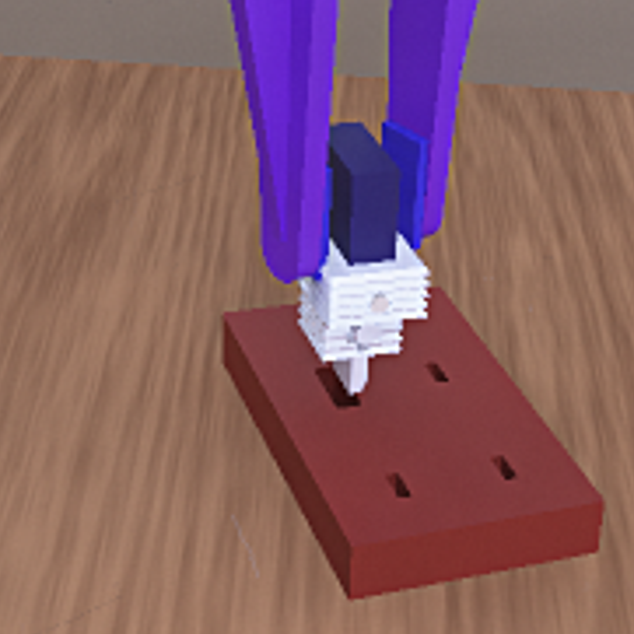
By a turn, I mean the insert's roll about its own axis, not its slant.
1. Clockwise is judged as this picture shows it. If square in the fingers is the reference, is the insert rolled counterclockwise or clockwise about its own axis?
clockwise
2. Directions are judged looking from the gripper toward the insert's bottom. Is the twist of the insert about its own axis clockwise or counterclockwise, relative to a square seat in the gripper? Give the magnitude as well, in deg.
20 degrees clockwise
